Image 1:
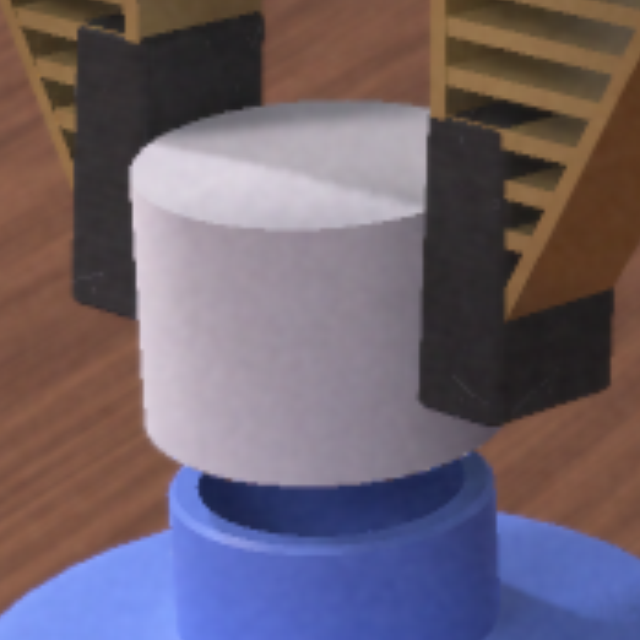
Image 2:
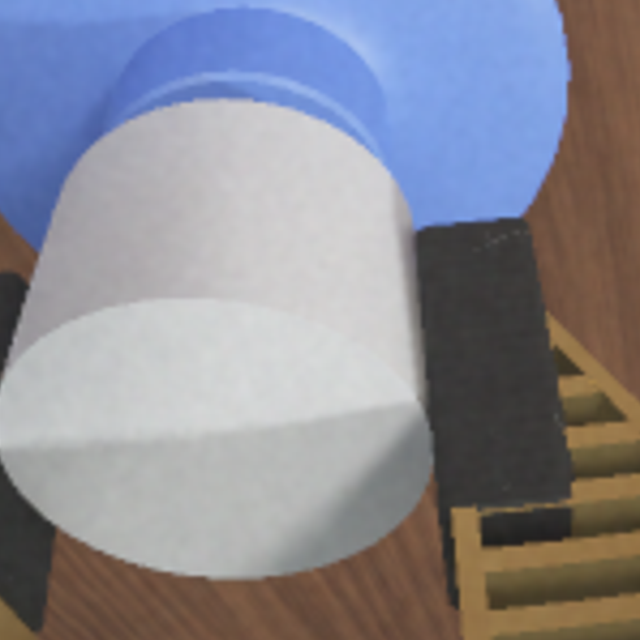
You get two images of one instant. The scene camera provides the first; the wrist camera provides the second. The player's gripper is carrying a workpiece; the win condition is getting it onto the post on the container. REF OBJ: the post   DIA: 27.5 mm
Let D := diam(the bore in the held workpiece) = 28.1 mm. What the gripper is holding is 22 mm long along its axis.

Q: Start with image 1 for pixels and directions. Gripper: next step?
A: It's lined up and straight, so slide it straight on.
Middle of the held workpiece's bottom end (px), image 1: (328, 413)
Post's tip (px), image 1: (331, 480)
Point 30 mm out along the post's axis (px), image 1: (314, 143)
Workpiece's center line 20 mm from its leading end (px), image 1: (316, 189)
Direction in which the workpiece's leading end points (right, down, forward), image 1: [0.04, 0.96, 0.27]
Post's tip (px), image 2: (239, 208)
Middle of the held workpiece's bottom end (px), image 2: (233, 252)
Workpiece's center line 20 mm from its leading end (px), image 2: (213, 435)
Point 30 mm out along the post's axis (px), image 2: (209, 479)
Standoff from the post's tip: 6.0 mm
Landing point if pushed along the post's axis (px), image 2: (238, 208)
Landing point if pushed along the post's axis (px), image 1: (331, 480)
